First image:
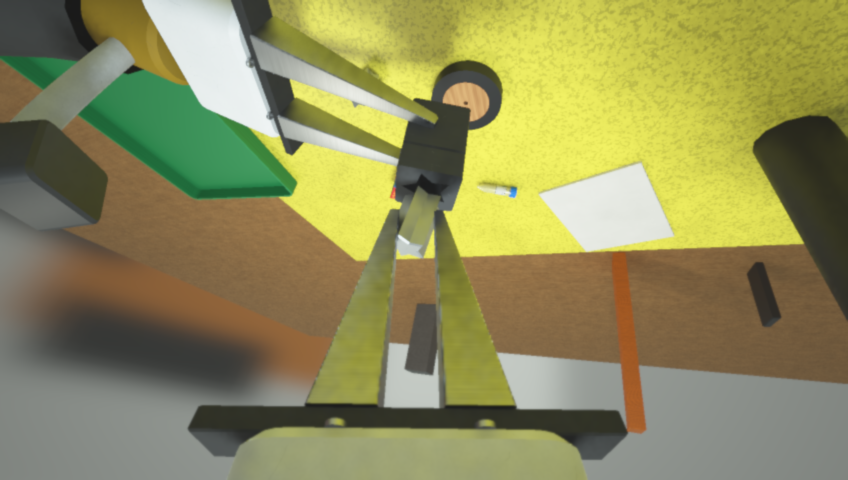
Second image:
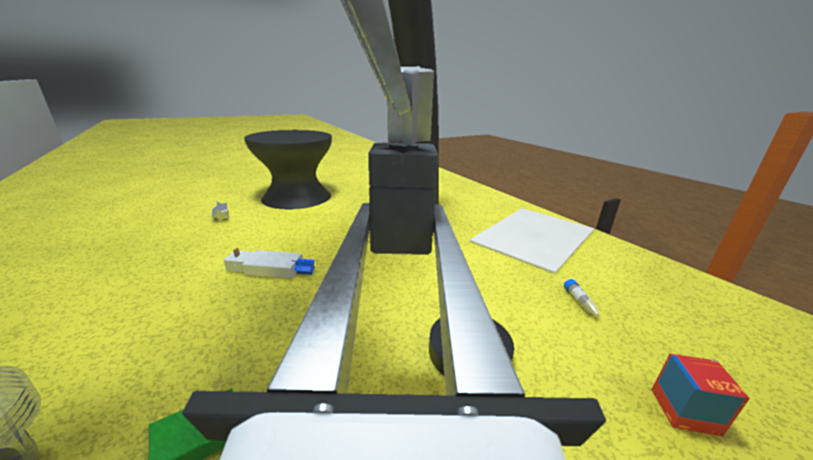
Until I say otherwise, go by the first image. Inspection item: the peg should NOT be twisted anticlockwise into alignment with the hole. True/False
True

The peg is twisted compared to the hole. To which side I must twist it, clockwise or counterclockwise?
Clockwise

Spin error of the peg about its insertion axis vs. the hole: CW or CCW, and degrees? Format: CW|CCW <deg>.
CCW 6.9

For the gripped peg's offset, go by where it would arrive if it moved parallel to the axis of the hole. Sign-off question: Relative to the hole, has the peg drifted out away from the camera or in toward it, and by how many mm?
Out away from the camera, 2.1 mm

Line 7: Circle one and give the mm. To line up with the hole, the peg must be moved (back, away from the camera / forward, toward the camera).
Forward, toward the camera, 2.1 mm

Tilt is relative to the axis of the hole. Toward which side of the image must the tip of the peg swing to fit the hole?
Left
